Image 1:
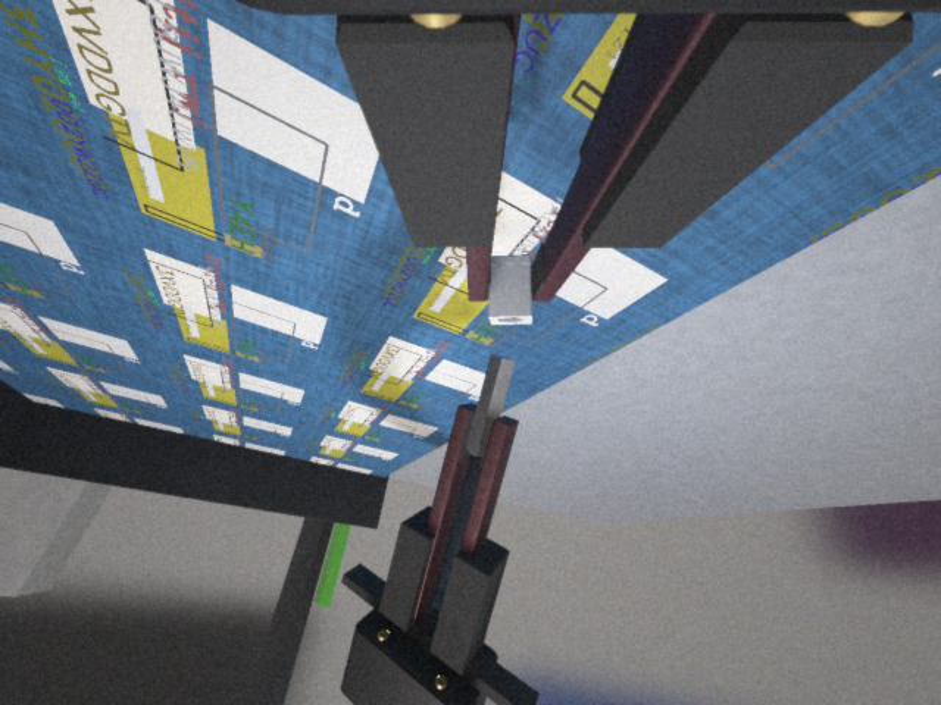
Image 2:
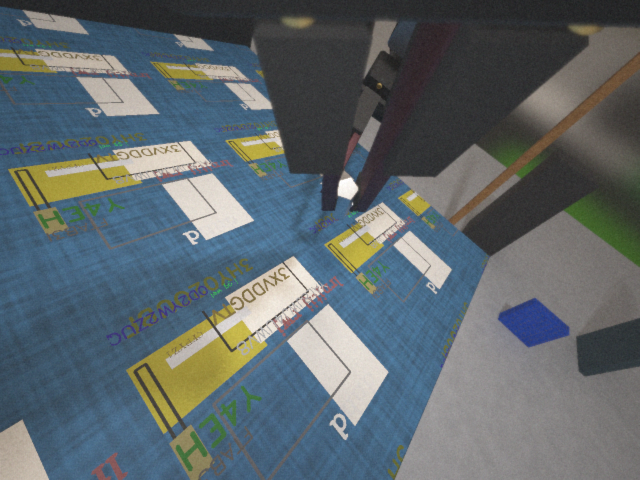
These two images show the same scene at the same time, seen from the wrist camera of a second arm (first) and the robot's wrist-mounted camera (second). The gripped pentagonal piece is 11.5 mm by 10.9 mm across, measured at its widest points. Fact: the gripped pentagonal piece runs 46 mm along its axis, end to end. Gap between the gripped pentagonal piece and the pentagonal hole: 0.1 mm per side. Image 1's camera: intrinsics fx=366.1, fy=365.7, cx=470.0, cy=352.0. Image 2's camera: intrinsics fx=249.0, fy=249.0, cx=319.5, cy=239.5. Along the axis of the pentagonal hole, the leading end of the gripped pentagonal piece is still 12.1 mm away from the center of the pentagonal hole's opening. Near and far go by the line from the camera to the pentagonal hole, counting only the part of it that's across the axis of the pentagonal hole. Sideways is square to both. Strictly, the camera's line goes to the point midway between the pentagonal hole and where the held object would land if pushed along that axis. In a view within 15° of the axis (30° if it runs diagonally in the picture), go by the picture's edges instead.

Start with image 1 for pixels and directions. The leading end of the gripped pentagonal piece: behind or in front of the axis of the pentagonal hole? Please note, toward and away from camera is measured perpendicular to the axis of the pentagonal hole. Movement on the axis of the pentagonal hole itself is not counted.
behind
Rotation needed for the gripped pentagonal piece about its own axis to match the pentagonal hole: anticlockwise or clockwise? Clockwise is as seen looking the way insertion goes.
clockwise
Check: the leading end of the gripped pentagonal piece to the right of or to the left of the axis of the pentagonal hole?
left
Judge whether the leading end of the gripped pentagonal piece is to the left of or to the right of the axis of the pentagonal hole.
left
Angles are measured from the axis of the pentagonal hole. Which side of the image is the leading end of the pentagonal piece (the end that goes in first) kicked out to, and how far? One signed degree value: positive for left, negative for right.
-15.3°
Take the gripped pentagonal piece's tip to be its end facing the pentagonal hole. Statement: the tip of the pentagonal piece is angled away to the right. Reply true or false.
true
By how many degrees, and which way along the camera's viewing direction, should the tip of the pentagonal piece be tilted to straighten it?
10.7° away from the camera
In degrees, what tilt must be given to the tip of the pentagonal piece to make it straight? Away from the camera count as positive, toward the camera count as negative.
+10.7°
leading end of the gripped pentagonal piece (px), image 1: (503, 357)
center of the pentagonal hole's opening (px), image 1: (510, 320)
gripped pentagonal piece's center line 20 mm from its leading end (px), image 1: (492, 398)
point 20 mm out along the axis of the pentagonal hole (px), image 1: (511, 371)
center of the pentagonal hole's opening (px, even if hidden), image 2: (347, 192)
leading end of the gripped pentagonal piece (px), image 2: (339, 212)
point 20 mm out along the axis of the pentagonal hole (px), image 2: (359, 181)
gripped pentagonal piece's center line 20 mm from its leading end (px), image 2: (342, 203)
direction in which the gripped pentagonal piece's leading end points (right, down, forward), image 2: [-0.01, 0.15, 0.99]
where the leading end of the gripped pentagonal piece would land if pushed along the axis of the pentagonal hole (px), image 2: (333, 217)
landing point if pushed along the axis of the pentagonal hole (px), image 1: (503, 330)
